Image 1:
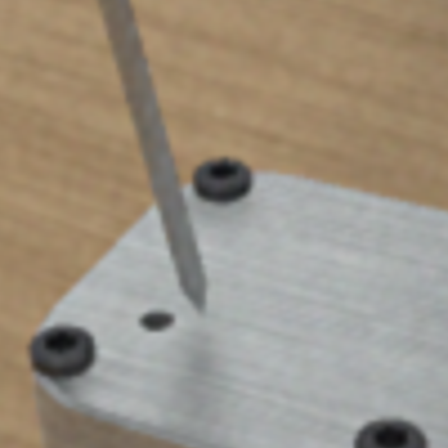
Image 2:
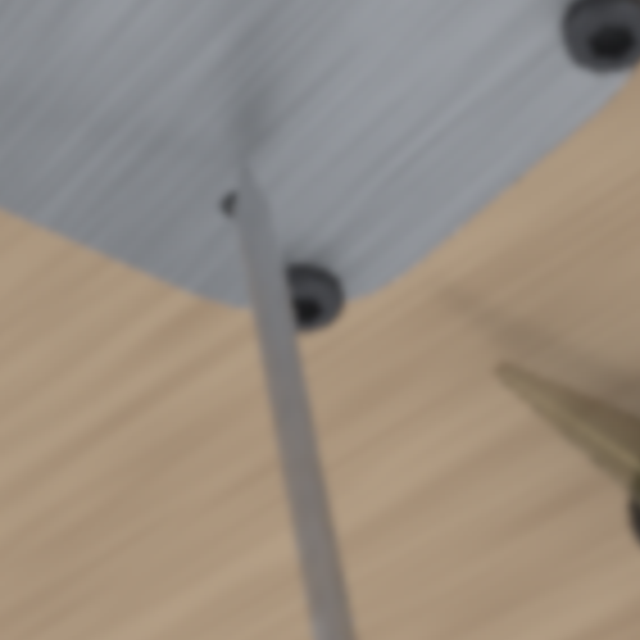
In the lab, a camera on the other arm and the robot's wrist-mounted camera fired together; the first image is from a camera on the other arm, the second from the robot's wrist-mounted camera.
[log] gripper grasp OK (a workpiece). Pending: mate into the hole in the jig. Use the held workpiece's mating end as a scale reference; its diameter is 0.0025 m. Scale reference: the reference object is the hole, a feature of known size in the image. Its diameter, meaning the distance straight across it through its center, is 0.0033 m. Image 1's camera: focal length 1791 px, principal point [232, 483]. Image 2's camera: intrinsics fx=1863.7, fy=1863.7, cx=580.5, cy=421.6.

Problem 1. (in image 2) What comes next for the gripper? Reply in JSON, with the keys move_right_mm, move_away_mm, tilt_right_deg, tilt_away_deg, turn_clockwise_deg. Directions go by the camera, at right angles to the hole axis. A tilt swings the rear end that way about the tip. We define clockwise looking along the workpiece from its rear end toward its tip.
{"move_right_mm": 0.0, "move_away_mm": 4.3, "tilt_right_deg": -9, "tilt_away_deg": -9, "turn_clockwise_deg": 0}
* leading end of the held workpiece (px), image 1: [202, 313]
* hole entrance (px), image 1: [156, 320]
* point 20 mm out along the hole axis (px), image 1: [140, 132]
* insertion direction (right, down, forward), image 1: [0.04, 0.75, 0.66]
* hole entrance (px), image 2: [244, 205]
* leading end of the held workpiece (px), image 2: [243, 164]
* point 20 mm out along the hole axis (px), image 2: [245, 443]
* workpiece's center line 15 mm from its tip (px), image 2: [281, 359]
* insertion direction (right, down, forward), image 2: [-0.11, -0.81, 0.58]
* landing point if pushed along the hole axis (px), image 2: [243, 162]
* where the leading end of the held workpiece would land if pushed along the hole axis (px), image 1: [202, 315]
